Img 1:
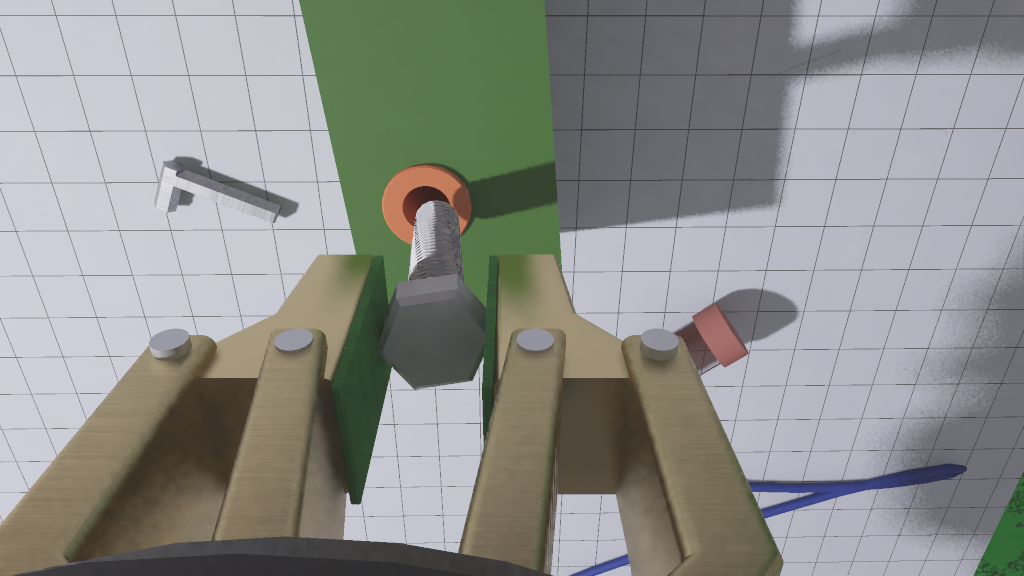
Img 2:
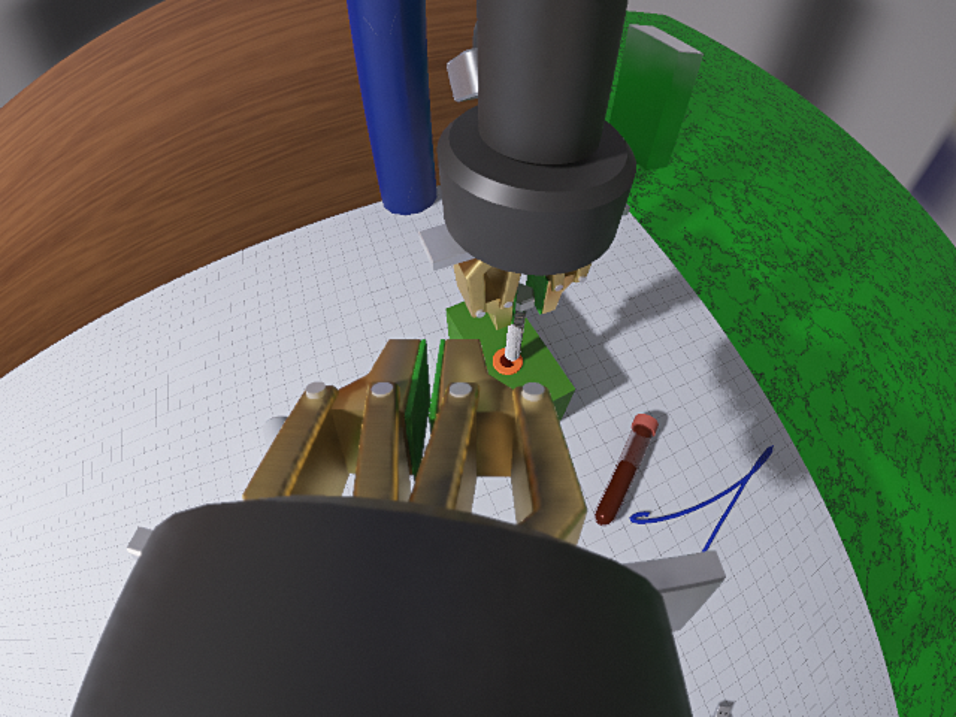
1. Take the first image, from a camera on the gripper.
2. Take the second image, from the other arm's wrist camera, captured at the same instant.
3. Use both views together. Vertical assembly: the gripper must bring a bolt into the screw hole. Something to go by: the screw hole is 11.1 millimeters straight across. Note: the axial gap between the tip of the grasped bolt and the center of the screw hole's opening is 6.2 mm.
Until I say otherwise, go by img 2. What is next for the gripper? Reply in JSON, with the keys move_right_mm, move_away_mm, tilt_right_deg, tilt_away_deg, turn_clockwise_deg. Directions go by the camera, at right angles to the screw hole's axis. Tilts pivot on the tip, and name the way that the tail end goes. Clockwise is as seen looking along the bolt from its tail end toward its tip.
{"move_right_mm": -2.6, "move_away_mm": -1.1, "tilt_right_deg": 0, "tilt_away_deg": -7, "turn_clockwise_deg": 0}
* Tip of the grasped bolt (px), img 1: [437, 221]
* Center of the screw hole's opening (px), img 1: [426, 208]
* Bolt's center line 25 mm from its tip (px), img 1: [436, 262]
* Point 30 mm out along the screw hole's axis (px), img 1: [414, 270]
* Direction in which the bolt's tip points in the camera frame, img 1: [-0.09, -0.40, 0.91]
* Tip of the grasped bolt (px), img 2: [512, 355]
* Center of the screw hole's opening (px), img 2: [507, 360]
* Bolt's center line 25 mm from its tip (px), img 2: [515, 330]
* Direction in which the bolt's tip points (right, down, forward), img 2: [-0.02, 0.60, 0.80]
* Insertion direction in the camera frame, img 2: [0.00, 0.49, 0.87]
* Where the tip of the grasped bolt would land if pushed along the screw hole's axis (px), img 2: [511, 359]
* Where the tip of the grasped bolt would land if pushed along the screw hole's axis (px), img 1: [438, 209]
